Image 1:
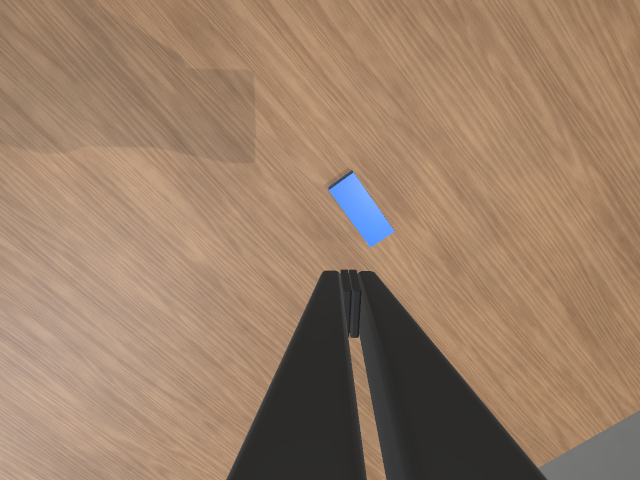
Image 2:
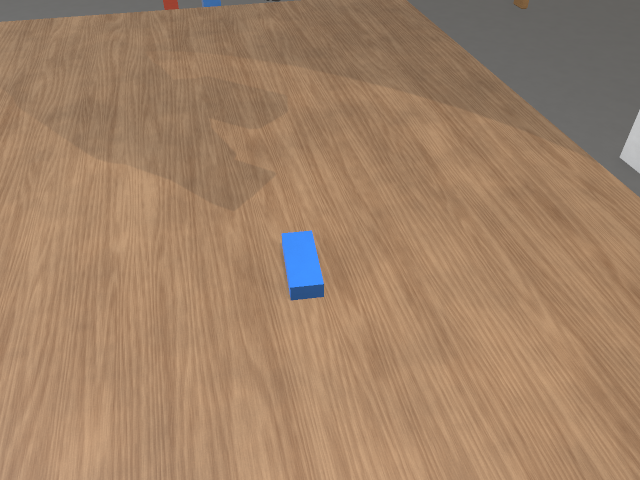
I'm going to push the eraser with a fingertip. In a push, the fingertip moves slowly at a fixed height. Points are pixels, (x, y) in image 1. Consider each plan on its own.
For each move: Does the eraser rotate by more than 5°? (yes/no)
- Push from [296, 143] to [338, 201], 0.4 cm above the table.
yes
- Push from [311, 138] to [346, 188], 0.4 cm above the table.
no
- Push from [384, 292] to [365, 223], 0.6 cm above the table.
no
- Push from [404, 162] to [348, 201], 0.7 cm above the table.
yes
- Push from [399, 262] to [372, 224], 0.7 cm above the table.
no
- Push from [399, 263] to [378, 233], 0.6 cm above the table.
no
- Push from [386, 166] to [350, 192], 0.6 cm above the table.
yes
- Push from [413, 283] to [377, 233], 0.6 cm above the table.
no
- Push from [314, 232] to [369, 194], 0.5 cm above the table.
yes
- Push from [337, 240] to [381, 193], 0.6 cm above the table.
yes
